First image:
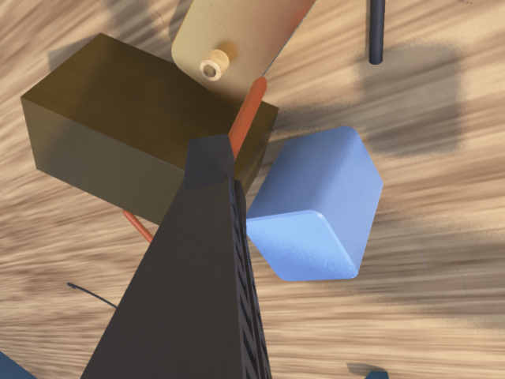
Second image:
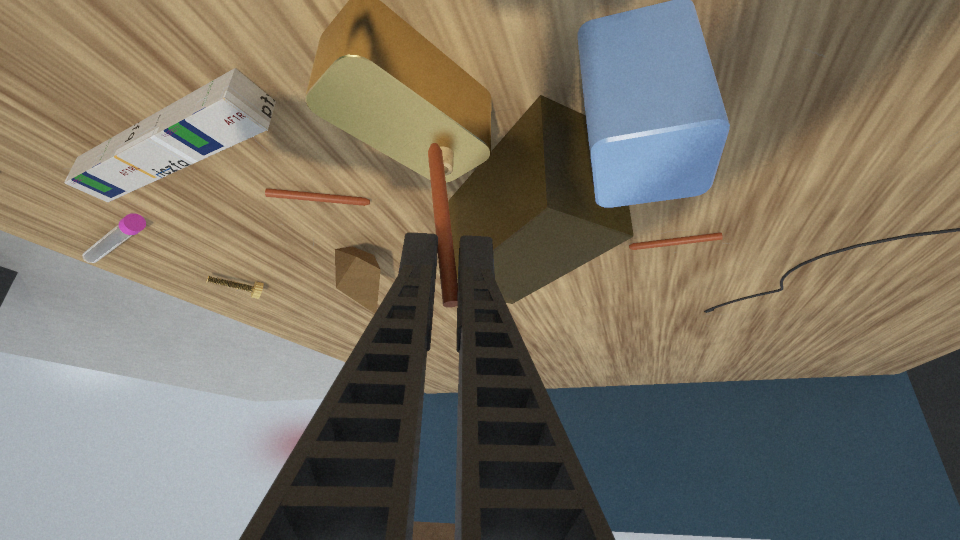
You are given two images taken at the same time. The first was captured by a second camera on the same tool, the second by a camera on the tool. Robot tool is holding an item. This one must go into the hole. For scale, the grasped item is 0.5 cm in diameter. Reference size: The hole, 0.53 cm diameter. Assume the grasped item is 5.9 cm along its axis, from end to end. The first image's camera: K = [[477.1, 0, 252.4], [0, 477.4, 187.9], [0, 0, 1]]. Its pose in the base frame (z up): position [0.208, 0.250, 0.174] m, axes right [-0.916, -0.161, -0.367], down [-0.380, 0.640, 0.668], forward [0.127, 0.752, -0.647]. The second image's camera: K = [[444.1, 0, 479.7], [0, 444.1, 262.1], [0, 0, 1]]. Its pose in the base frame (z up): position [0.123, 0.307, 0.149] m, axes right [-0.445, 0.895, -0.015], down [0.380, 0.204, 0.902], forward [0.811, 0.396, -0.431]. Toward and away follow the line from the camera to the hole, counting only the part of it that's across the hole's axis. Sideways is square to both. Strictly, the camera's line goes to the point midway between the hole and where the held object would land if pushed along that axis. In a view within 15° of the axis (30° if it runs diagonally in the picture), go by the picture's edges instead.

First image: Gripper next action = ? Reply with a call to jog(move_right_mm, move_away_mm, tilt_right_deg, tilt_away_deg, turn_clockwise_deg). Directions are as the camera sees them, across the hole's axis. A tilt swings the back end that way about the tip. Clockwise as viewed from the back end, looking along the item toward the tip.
jog(-16.2, 19.2, -7, -4, 0)
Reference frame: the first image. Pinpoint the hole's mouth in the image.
(209, 71)
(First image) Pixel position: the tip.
(262, 79)
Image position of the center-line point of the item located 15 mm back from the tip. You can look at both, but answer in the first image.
(248, 110)
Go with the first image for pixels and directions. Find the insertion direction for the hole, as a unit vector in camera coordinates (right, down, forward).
[0.37, -0.67, 0.65]
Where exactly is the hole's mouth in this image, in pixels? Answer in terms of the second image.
(442, 169)
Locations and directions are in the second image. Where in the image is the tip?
(434, 145)
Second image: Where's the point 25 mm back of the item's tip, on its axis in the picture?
(440, 205)
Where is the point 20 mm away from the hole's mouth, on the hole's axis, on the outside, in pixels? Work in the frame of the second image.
(439, 212)
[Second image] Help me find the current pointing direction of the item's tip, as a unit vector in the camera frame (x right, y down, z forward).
[-0.13, -0.88, 0.45]
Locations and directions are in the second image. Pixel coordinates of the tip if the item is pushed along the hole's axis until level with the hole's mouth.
(435, 125)
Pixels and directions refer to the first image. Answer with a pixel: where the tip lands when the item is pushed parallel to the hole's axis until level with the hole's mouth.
(271, 66)
